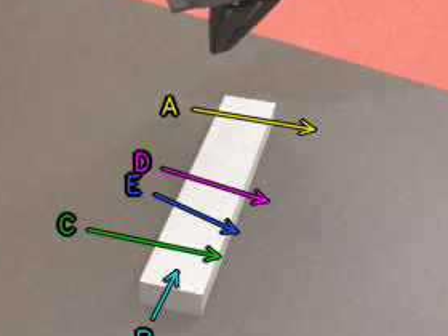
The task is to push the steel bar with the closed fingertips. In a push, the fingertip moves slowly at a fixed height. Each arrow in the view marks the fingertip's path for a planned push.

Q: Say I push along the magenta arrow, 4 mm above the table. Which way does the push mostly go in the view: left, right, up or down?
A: right

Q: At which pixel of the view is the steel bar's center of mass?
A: [214, 192]

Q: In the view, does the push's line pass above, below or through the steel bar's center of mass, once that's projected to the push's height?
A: Above it

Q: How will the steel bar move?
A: It slides, and turns clockwise by about 35° (seen from above).
